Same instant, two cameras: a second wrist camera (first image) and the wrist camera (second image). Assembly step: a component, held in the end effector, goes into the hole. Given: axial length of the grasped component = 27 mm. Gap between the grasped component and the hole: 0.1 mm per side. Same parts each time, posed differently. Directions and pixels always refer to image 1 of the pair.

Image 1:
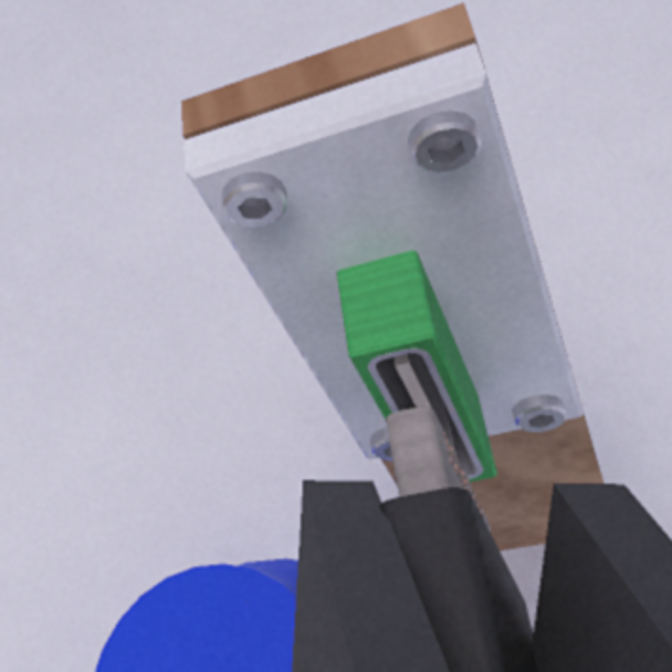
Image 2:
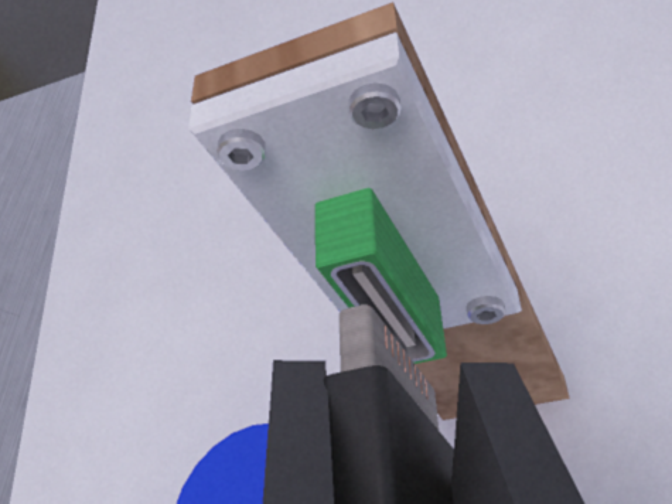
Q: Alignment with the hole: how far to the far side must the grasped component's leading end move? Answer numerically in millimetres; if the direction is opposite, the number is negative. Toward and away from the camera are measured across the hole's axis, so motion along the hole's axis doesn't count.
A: +0.1
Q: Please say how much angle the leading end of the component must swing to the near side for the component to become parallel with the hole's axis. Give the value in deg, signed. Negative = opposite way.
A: -0.1
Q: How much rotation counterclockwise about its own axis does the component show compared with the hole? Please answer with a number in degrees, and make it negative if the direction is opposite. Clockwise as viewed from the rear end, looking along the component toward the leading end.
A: 0.0
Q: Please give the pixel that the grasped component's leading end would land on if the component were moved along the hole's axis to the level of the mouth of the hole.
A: (430, 421)
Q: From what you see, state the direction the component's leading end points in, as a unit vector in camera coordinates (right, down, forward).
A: [0.01, -0.75, 0.67]

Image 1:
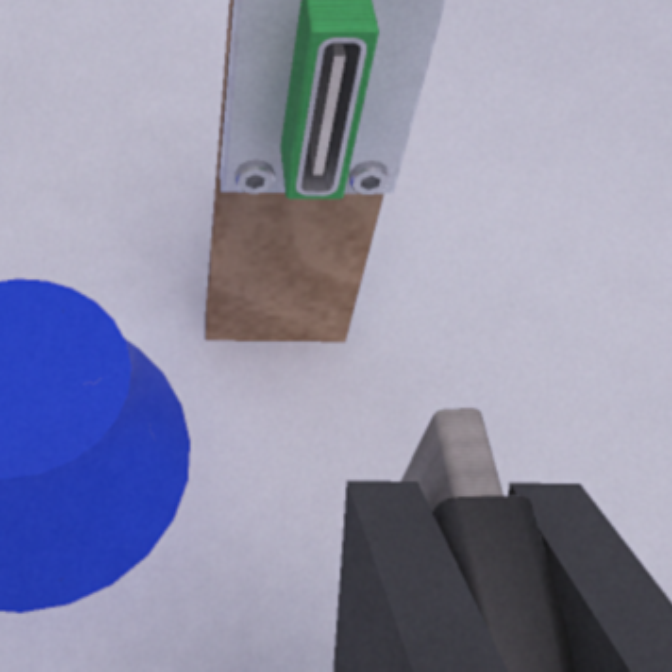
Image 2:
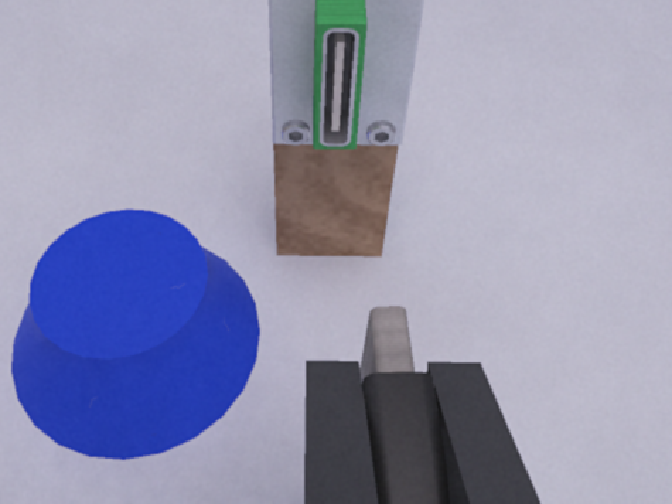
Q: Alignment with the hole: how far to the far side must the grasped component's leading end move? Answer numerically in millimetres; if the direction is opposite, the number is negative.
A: -1.6
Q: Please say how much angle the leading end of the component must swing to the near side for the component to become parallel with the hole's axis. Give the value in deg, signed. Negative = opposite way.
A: -4.4
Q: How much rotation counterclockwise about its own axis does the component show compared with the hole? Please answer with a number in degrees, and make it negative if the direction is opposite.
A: 0.0
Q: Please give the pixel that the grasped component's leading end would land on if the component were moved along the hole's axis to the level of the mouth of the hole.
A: (359, 124)
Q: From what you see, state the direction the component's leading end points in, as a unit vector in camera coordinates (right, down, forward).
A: [-0.03, -0.79, 0.62]

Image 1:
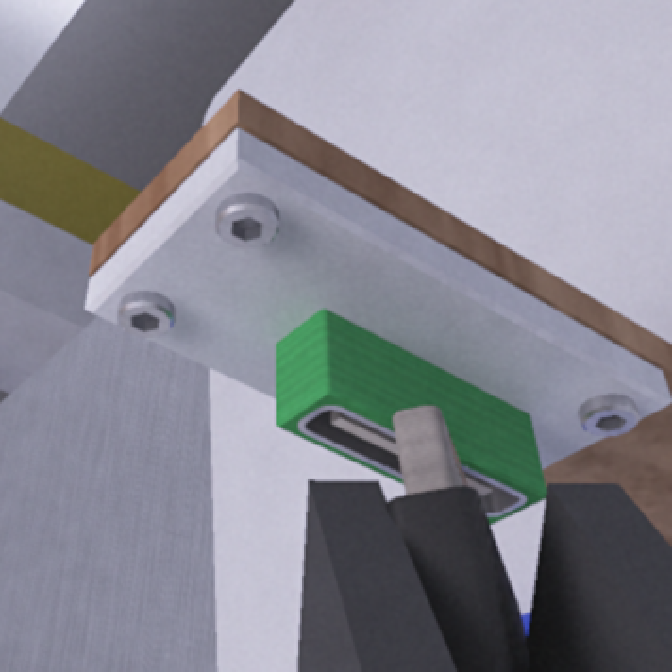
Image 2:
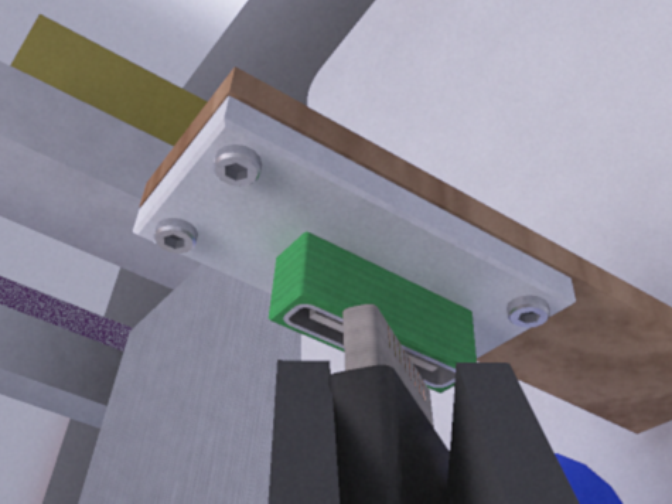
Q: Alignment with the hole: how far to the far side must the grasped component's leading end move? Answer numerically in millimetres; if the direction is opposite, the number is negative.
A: +2.2
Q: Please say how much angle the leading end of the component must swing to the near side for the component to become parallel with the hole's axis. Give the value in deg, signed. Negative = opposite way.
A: -3.8
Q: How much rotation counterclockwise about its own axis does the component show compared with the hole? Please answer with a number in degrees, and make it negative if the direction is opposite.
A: -34.8
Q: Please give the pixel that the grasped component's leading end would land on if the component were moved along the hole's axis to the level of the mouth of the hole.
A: (437, 452)
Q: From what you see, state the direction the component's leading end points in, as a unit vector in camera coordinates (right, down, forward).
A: [0.01, -0.74, 0.67]

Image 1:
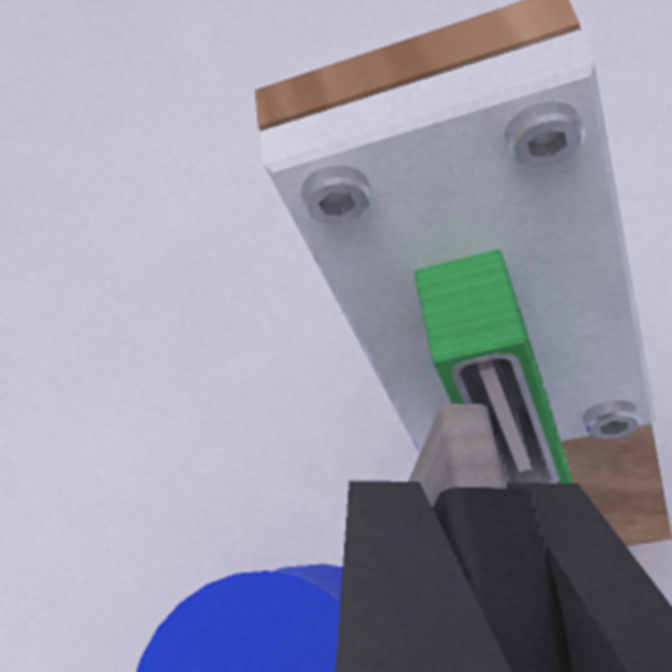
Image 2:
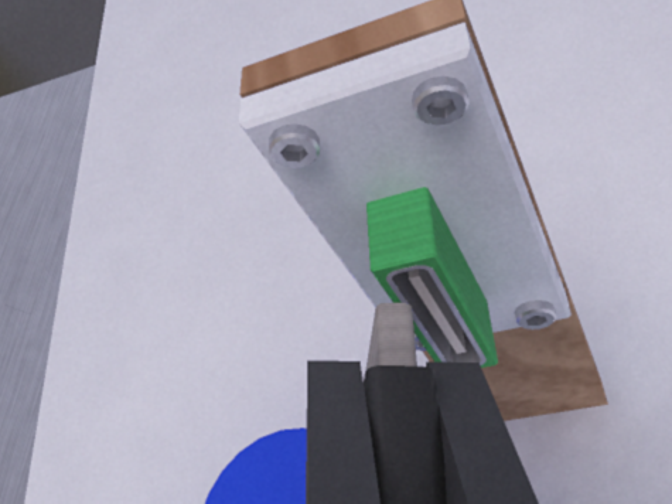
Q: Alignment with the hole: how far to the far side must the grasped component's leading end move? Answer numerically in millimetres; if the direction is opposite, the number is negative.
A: -1.3
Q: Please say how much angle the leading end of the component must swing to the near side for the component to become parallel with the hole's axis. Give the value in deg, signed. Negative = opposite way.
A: -0.3
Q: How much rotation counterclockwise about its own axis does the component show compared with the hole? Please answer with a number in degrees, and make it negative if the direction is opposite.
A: -25.2
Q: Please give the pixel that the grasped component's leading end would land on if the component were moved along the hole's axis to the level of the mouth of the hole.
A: (428, 447)
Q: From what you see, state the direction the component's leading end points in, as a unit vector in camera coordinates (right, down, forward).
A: [0.02, -0.75, 0.66]
